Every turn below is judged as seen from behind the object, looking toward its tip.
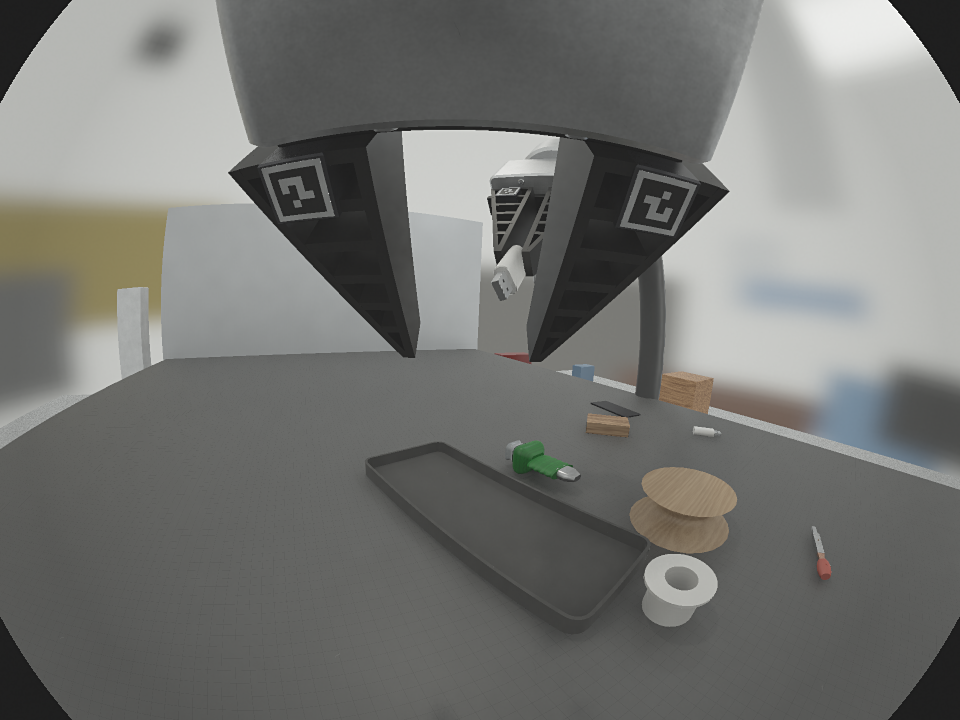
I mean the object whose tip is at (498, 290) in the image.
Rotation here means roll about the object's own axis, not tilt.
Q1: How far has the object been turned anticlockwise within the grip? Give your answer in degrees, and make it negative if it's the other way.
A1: -17.8
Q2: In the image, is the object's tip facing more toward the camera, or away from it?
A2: Toward
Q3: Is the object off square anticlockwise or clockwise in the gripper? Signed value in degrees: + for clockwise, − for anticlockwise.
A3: +17.8
